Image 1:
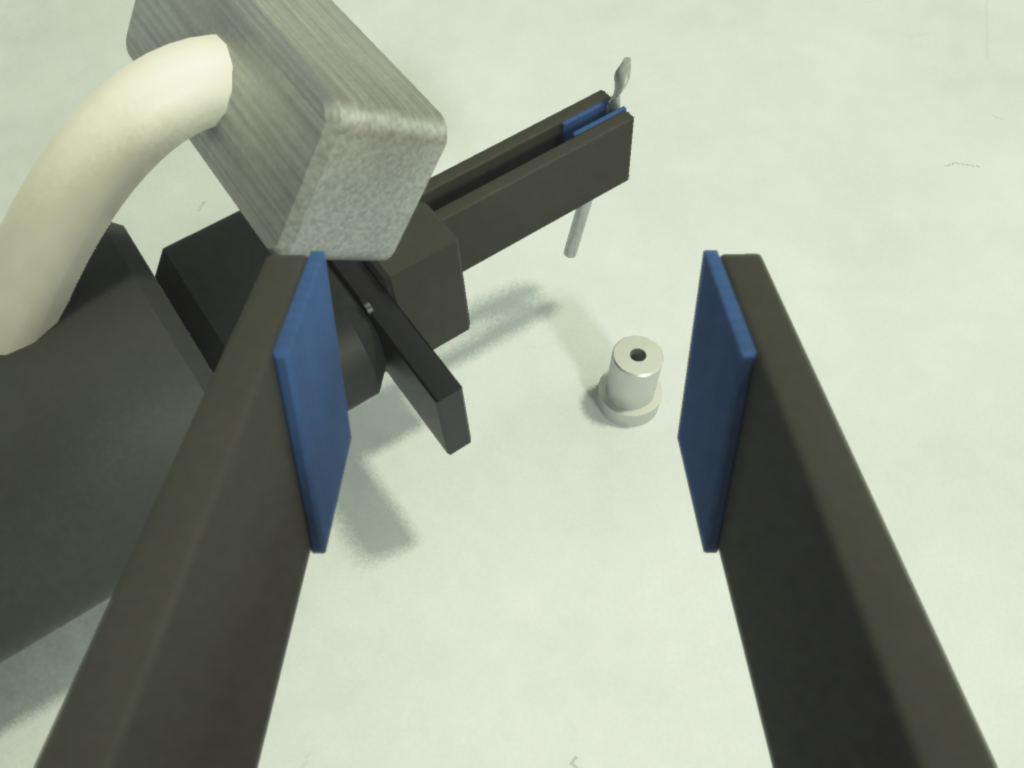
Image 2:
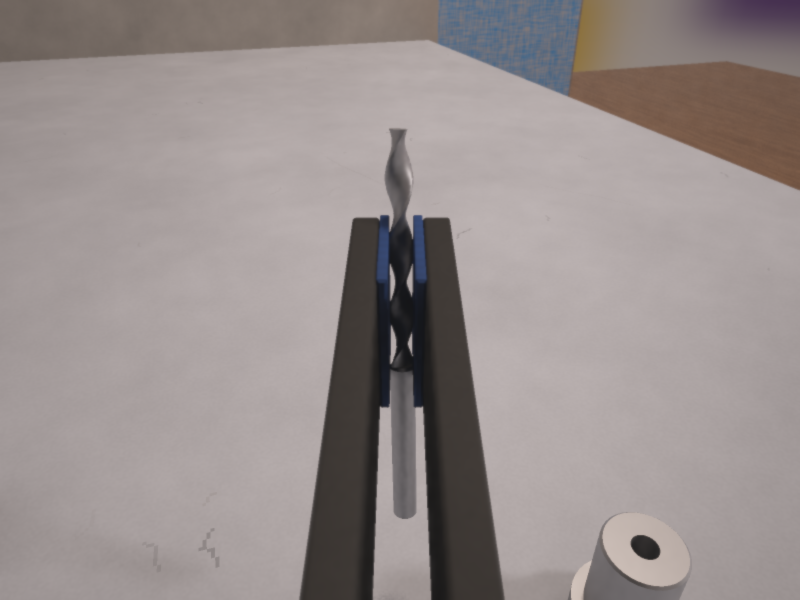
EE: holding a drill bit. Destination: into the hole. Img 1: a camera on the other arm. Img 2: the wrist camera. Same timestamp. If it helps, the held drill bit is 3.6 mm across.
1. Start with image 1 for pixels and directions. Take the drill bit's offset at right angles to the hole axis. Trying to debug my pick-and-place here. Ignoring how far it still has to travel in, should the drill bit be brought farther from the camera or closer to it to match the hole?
Closer
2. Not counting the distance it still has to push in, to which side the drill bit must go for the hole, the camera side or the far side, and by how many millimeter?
To the camera side, 29 mm.
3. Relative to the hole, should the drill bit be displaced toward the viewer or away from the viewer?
Toward the viewer
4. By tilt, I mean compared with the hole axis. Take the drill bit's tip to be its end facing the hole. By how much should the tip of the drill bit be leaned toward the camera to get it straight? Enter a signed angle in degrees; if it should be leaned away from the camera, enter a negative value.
-9°
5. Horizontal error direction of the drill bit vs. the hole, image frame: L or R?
L
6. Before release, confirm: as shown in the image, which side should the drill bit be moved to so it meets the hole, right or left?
Right
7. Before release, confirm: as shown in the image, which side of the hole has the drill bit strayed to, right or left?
Left
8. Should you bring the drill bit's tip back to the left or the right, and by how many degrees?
The right, 8°
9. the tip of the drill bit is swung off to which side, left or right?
left
